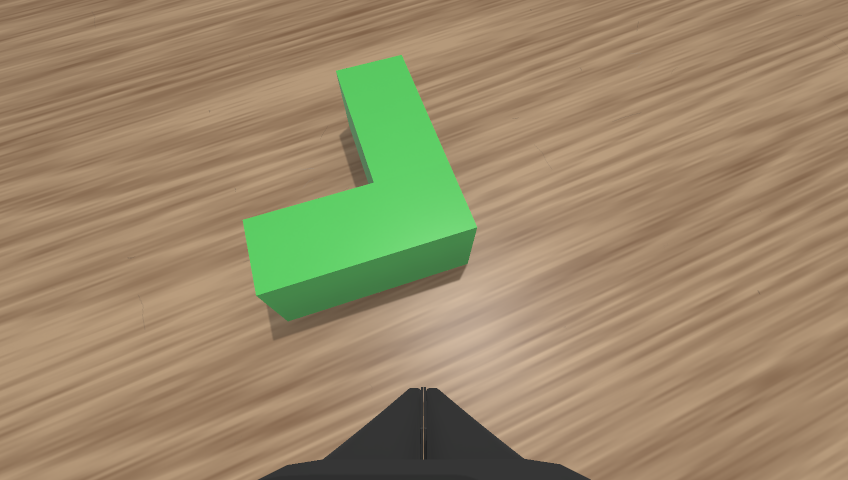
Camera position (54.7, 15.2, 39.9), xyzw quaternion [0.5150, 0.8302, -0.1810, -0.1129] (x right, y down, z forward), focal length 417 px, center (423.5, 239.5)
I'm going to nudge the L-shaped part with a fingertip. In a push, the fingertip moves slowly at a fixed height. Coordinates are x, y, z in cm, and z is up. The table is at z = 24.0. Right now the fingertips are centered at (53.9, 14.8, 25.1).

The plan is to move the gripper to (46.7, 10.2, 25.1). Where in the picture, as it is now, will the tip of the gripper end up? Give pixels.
(402, 183)

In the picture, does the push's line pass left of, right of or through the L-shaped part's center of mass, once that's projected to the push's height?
Right of it

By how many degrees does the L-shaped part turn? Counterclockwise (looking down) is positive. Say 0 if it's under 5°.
14
